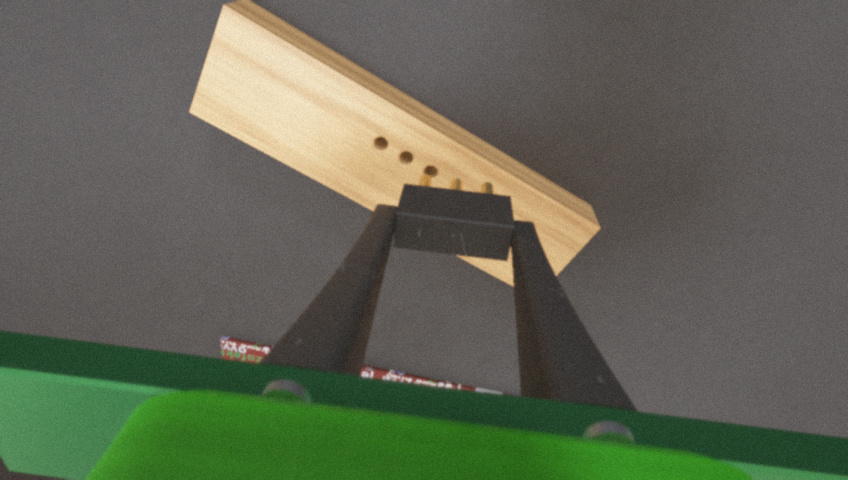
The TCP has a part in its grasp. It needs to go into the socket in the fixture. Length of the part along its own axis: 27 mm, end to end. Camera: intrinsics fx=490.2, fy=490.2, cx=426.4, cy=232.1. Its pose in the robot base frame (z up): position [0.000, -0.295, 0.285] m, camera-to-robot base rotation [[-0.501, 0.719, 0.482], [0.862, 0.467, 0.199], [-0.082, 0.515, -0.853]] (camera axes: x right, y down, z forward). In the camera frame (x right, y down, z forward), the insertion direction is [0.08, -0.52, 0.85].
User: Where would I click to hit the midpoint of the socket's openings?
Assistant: (406, 158)

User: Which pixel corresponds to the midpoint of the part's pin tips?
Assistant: (456, 183)

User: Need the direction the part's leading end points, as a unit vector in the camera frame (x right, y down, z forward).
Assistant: [0.08, -0.52, 0.85]

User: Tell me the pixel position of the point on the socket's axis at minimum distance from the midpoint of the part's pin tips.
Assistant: (400, 175)

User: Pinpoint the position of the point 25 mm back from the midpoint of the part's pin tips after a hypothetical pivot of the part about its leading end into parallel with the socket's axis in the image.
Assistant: (452, 233)

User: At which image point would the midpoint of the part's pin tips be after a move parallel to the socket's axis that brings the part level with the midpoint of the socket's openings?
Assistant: (457, 165)

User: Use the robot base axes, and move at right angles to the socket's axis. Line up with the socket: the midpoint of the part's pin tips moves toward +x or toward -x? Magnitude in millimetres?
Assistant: +x, 5.8 mm

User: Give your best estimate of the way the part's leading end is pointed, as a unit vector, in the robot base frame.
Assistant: [0.00, 0.00, -1.00]

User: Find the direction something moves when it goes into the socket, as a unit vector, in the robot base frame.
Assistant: [0.00, 0.00, -1.00]

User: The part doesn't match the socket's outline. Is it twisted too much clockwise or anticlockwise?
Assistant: anticlockwise

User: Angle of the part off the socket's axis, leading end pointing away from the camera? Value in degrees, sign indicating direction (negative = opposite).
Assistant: 0

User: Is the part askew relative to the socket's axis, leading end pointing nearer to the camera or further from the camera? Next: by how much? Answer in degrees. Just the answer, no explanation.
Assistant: 0 degrees

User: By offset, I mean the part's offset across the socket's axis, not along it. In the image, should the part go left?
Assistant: Yes

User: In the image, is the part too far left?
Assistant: No

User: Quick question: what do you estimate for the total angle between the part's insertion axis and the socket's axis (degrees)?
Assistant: 0 degrees
